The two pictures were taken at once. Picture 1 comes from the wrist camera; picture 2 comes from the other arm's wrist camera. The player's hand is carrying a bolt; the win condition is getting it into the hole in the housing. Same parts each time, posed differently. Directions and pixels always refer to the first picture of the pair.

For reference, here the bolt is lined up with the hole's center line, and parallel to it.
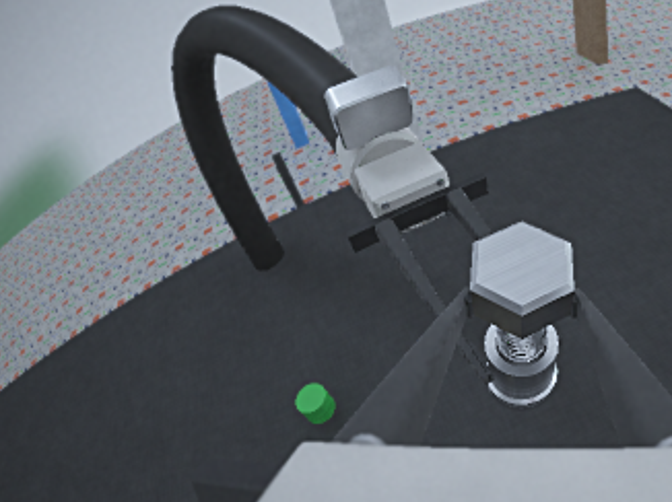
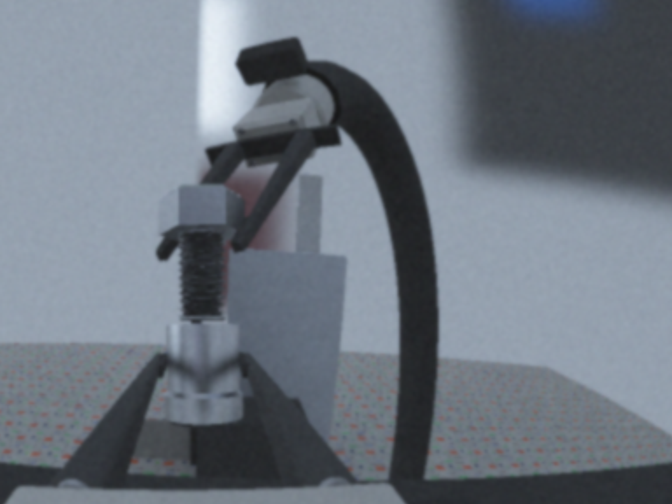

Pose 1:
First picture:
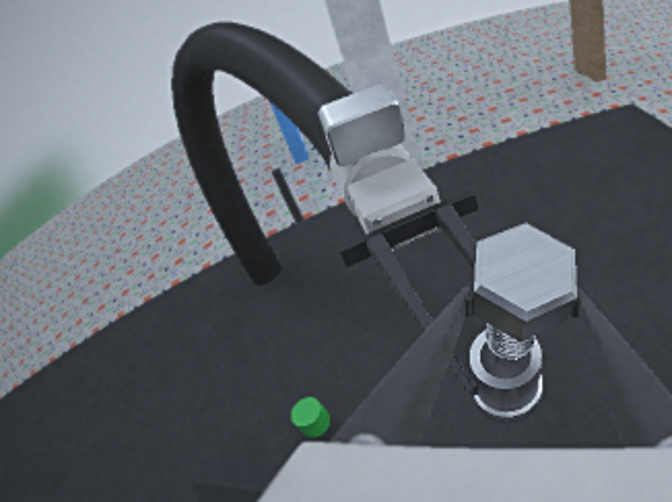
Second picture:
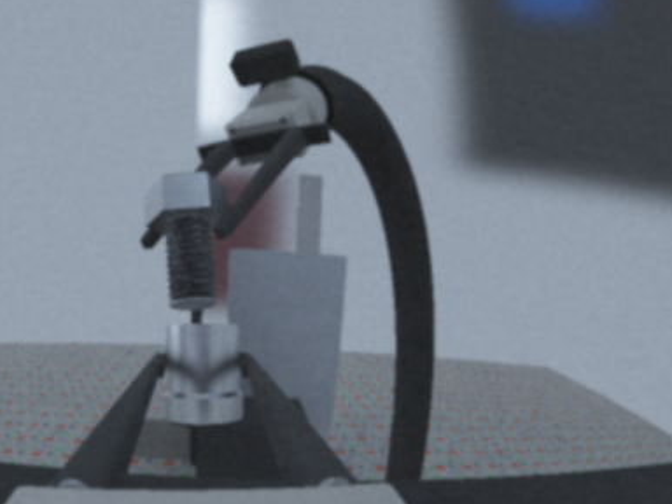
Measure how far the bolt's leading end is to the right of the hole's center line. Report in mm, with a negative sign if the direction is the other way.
2.0

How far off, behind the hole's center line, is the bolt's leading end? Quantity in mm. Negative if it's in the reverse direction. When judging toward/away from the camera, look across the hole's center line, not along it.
4.1
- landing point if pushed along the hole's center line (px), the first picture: (510, 346)

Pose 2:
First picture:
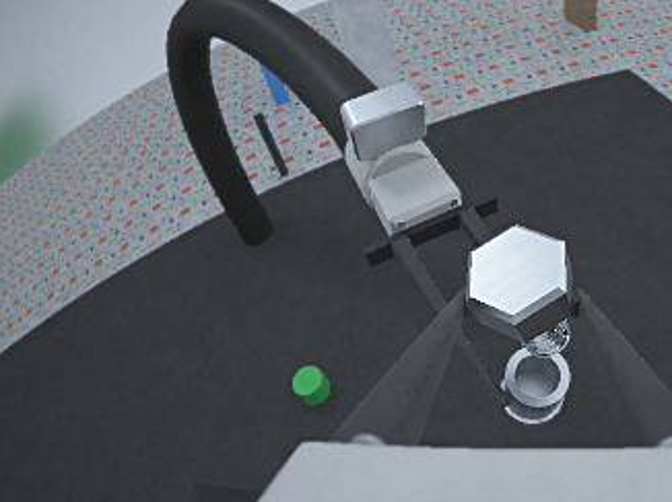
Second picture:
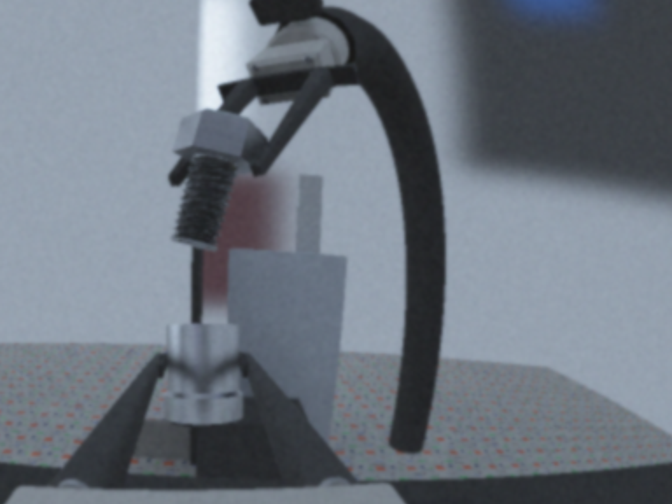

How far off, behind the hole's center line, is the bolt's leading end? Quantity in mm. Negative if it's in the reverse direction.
6.3
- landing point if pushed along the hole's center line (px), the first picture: (538, 362)
